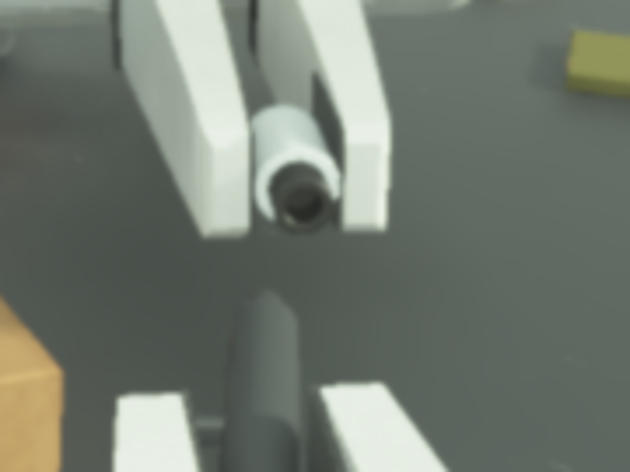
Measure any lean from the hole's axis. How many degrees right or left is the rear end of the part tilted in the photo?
7° left.
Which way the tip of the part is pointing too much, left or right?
It points too much to the right.
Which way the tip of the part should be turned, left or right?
It should be turned to the left.
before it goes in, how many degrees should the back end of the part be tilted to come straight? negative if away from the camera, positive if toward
-3°
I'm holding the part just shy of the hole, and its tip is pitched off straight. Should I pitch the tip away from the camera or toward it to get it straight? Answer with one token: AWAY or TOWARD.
TOWARD
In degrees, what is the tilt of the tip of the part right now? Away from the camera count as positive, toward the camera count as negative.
+3°
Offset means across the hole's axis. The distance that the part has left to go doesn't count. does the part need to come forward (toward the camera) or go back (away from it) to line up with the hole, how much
forward, 1.9 mm
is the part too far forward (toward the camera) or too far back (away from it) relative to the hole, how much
too far back, 1.9 mm
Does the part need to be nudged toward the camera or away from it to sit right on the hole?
Toward it
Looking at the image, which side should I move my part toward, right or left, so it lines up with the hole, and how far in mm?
Right, 8.6 mm
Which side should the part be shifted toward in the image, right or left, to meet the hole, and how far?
Right, 8.6 mm
